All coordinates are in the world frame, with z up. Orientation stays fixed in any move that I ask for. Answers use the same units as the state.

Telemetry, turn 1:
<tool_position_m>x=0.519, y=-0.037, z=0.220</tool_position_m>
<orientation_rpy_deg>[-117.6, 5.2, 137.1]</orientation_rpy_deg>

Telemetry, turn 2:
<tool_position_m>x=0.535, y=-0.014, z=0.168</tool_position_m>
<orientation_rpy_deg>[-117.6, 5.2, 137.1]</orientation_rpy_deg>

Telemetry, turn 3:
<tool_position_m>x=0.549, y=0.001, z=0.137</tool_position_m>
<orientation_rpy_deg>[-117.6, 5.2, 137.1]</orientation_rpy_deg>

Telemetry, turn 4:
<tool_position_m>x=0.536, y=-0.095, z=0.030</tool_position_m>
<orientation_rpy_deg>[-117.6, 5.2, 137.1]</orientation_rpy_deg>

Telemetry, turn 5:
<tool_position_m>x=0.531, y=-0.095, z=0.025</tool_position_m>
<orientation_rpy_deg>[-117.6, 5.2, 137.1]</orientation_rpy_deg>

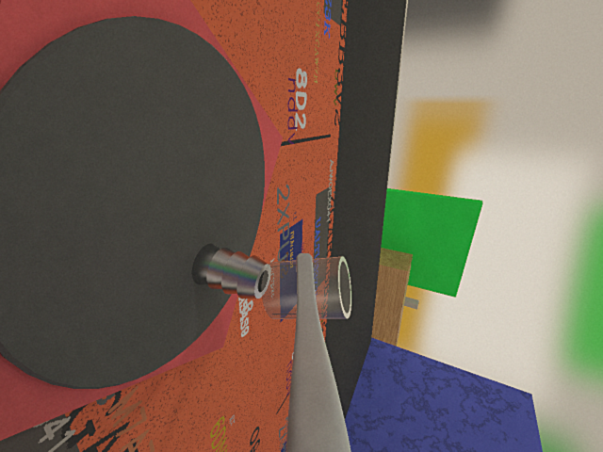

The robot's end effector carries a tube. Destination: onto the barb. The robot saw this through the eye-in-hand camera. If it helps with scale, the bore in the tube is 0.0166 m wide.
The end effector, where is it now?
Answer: x=0.531, y=-0.095, z=0.025
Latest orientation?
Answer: [-117.6, 5.2, 137.1]
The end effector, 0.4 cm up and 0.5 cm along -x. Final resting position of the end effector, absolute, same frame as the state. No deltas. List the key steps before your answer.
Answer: Now at x=0.531, y=-0.095, z=0.025
Move by x=-0.005, y=0.000, z=0.004
x: 0.531 - 0.005 = 0.526
y: -0.095 + 0.000 = -0.095
z: 0.025 + 0.004 = 0.029
Final answer: x=0.526, y=-0.095, z=0.029
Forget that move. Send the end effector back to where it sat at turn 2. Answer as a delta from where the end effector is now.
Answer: x=0.004, y=0.081, z=0.143
